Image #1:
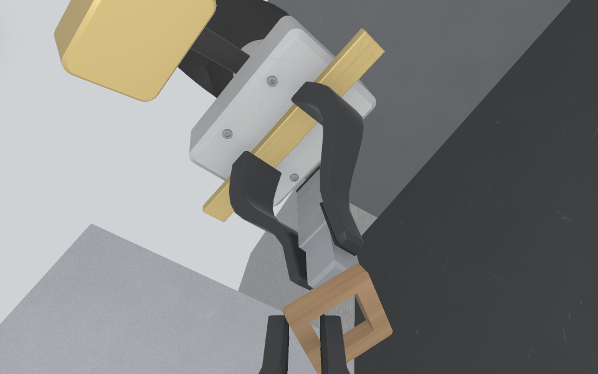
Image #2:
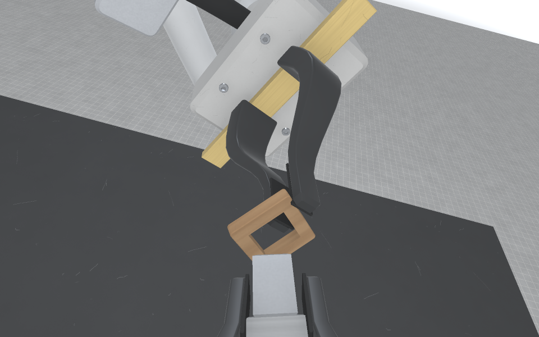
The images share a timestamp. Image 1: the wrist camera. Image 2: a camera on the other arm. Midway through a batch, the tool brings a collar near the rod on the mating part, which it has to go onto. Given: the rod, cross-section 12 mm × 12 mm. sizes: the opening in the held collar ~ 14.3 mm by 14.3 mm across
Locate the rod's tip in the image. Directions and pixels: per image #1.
[336, 285]

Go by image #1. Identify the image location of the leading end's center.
[336, 316]

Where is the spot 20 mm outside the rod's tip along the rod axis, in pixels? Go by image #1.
[344, 335]

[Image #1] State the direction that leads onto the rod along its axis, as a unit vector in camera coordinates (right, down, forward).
[-0.02, -0.41, 0.91]

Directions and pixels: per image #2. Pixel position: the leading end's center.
[275, 236]

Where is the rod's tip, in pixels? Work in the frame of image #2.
[271, 263]

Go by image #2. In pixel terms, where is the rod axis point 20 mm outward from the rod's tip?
[268, 218]

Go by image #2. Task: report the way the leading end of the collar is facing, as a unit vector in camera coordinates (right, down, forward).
[0.32, 0.46, -0.83]

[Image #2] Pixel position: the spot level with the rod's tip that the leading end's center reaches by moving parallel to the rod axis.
[277, 263]

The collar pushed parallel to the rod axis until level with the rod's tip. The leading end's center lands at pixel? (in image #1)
[332, 289]

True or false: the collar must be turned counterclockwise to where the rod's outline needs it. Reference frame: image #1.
True

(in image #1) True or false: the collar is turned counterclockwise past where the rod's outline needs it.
False

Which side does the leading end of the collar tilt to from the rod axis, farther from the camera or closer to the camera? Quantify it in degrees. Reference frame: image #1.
farther, 3.3°

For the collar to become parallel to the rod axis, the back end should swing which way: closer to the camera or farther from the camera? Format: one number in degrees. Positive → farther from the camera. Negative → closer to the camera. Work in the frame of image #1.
3.3

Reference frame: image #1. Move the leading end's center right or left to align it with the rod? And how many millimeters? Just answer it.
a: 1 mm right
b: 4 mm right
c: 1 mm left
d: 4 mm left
a

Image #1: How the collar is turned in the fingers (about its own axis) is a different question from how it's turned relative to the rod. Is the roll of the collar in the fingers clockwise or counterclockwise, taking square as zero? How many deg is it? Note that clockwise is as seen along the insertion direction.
counterclockwise, 23.8°

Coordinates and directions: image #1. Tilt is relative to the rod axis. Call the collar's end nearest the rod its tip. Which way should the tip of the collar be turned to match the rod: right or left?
Right

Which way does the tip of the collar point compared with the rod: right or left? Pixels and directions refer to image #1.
Left

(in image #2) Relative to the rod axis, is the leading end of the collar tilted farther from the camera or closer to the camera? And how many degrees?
closer, 8.9°
